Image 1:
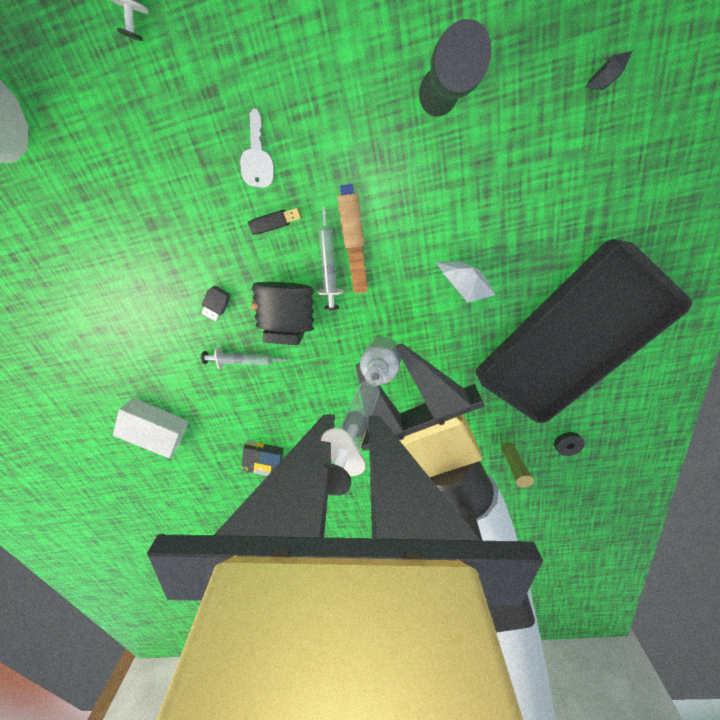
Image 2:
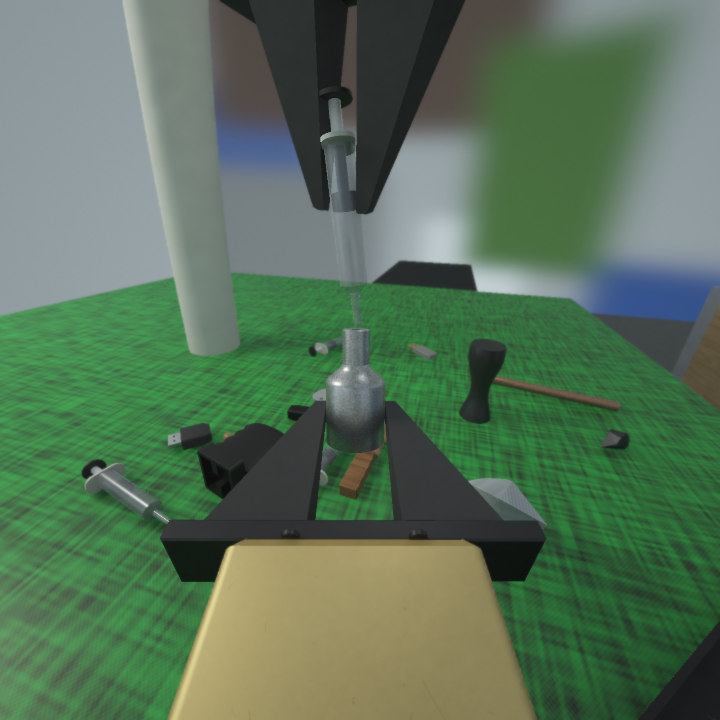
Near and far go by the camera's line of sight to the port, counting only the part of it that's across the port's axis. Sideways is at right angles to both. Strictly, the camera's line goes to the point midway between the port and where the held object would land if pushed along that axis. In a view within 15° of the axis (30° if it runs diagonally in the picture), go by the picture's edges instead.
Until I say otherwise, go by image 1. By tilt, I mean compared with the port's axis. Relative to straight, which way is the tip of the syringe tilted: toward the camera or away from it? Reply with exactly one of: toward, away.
toward

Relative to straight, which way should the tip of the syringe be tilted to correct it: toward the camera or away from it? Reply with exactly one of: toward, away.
away

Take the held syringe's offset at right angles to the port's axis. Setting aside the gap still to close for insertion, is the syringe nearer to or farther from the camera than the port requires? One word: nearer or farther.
nearer
